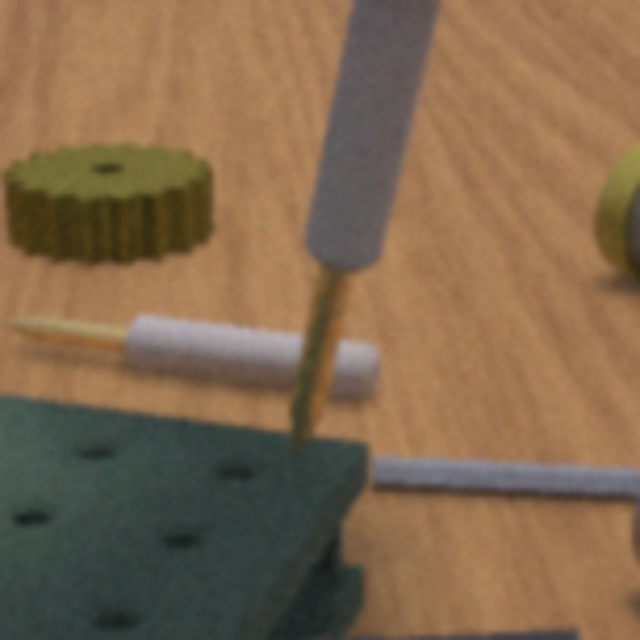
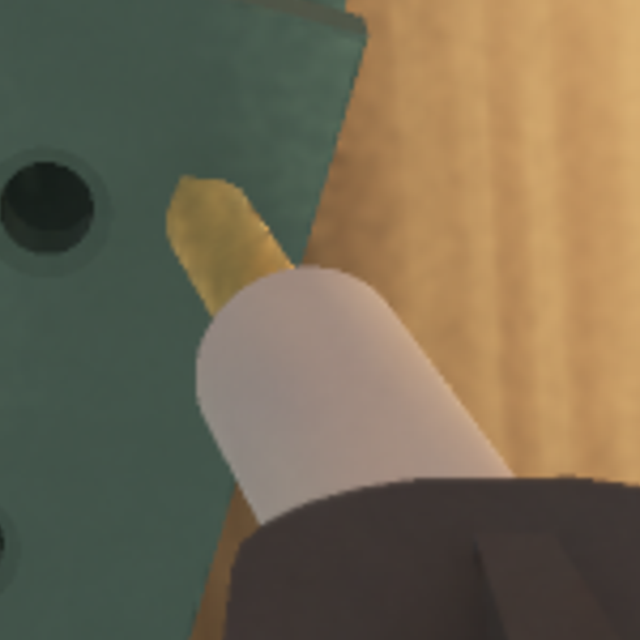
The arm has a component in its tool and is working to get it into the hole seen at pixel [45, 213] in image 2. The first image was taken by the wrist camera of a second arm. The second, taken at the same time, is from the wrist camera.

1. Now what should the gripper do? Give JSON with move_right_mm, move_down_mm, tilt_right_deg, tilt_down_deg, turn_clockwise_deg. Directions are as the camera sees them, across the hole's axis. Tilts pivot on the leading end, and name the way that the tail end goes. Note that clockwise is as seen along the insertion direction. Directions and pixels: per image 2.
{"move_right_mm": -8.8, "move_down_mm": 2.1, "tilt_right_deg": -11, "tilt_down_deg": -4, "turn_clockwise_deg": 0}
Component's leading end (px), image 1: (295, 457)
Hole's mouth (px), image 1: (237, 468)
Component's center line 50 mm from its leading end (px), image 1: (366, 135)
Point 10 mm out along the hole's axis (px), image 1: (236, 407)
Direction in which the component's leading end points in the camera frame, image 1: [-0.19, 0.79, 0.59]
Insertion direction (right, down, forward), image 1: [0.00, 0.84, 0.53]
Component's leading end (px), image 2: (184, 183)
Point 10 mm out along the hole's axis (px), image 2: (36, 254)
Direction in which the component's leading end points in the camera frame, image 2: [-0.20, -0.42, 0.88]
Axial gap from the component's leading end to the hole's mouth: 1 mm
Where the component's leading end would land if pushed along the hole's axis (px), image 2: (184, 179)
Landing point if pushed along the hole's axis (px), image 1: (295, 463)
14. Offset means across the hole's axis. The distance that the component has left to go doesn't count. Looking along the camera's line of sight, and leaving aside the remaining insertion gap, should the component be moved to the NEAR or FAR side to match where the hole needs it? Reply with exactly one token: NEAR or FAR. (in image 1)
NEAR
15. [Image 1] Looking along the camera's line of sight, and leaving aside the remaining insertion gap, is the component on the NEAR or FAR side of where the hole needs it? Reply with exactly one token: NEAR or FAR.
FAR
